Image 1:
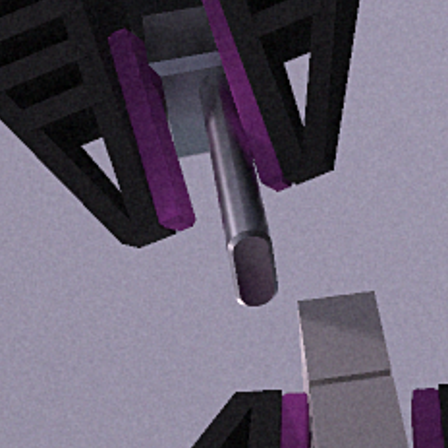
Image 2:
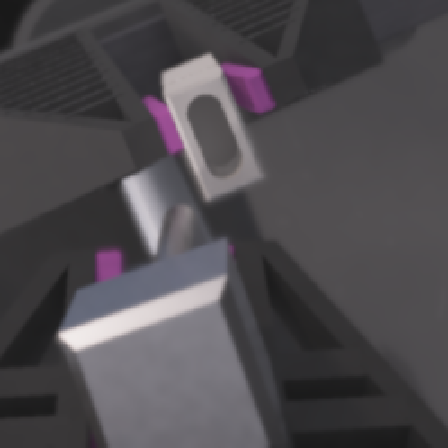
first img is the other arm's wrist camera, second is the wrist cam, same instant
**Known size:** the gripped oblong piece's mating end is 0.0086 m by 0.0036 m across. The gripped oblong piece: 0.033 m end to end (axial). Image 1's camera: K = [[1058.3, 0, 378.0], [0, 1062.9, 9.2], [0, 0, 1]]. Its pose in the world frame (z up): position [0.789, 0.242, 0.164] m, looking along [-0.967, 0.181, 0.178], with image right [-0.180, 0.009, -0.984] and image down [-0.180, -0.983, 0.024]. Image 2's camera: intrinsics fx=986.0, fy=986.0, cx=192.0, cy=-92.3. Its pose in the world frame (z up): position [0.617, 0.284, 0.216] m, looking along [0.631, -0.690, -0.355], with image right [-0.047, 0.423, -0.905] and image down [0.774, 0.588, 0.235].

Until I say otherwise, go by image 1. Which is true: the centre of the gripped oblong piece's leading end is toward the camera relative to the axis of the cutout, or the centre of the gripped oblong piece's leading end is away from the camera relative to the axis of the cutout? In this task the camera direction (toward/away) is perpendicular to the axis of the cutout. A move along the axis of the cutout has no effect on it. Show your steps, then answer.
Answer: Tip at (254, 272), cutout at (337, 339)
Gap along the axis ≈ 0.3 mm
Pushed straight in, it lands at (254, 275)
Its miss has a component of 77.4 px toward the camera
Scale that way ≈ 8.47 px/mm
Offset = 77.4 / 8.47 = 9.1 mm
Final answer: Toward
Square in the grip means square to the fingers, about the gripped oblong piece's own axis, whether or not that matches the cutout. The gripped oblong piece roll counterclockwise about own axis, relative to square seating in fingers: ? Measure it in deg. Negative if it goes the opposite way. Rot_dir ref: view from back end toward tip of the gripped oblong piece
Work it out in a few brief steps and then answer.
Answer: Across its tip, its midline runs from (232, 277) to (275, 267)
Square in the fingers, that would run from (233, 281) to (274, 263)
So it's rolled about 17° counterclockwise
Final answer: 17
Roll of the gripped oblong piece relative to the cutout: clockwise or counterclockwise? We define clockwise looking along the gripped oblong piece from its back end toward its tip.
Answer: Clockwise
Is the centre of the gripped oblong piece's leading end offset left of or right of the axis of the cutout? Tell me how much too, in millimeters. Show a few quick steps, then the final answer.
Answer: Tip at (254, 272), cutout at (337, 339)
Gap along the axis ≈ 0.3 mm
Pushed straight in, it lands at (254, 275)
Its miss has a component of 73.4 px left
Scale that way ≈ 12.16 px/mm
Offset = 73.4 / 12.16 = 6.0 mm
Final answer: Left, 6.0 mm
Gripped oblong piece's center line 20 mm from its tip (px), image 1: (223, 121)
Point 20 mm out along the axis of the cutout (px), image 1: (310, 184)
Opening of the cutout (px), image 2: (214, 136)
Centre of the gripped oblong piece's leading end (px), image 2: (188, 246)
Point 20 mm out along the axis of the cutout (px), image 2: (230, 176)
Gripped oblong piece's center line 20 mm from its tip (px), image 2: (180, 324)
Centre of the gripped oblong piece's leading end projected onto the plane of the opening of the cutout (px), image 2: (188, 245)
